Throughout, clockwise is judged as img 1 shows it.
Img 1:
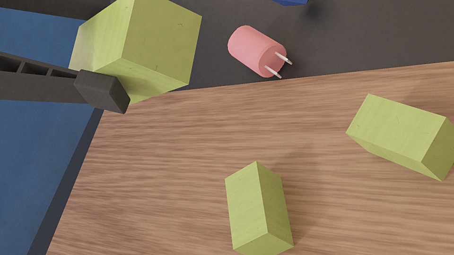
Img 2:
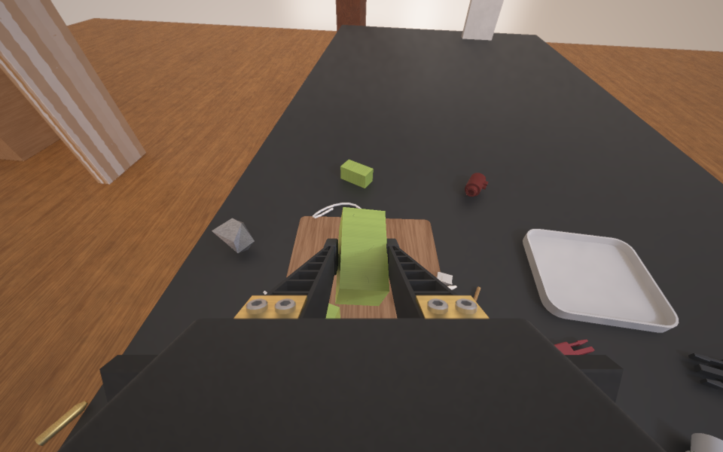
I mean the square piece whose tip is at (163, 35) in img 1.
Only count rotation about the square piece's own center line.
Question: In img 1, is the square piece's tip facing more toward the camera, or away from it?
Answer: toward
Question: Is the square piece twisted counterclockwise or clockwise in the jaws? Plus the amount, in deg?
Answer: counterclockwise, 9°
